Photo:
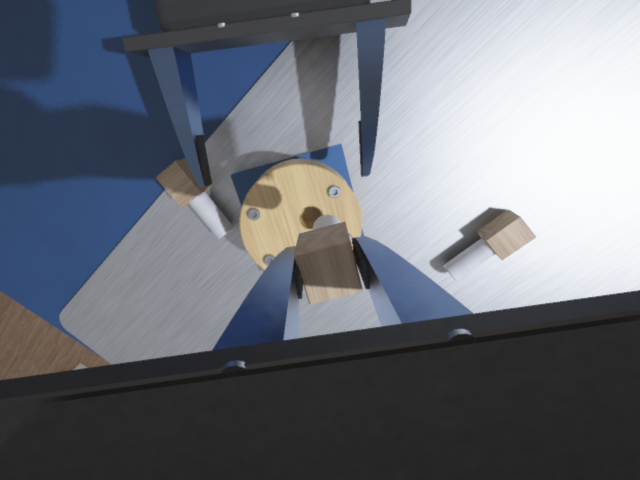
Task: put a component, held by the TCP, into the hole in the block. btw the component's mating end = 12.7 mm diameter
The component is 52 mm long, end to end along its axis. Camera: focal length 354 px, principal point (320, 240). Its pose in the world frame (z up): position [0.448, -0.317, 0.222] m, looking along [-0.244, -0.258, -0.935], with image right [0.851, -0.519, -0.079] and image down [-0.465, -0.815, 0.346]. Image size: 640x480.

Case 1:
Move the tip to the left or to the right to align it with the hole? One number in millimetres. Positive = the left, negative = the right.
+6.6
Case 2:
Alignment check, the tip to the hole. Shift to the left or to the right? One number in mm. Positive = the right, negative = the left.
-6.6
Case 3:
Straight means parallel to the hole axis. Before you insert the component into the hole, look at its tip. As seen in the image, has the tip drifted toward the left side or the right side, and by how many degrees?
The right side, 3 degrees
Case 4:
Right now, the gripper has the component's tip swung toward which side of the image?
Right
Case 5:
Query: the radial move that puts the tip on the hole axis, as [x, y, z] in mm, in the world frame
[-9.2, -2.5, 1.0]
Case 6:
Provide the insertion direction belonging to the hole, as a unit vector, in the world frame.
[-0.12, 0.03, -0.99]
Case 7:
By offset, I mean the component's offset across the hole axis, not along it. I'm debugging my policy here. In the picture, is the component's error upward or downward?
Upward
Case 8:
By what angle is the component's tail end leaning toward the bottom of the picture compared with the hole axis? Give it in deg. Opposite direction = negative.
-2
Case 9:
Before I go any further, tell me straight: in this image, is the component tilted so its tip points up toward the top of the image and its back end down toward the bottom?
No
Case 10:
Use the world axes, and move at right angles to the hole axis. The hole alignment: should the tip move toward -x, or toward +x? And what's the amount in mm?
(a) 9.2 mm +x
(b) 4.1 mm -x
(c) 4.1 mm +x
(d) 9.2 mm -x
d
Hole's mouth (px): (310, 218)
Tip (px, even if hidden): (327, 228)
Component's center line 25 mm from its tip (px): (328, 245)
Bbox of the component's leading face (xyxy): [314, 216, 340, 240]
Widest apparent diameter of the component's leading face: 26 px
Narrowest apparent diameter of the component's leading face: 25 px
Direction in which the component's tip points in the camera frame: [0.01, -0.29, 0.96]
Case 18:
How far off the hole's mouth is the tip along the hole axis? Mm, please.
Unclear from nearly end-on: roughly 32 to 53 mm. A look from the side would help.
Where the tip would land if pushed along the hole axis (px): (322, 205)
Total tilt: 3°
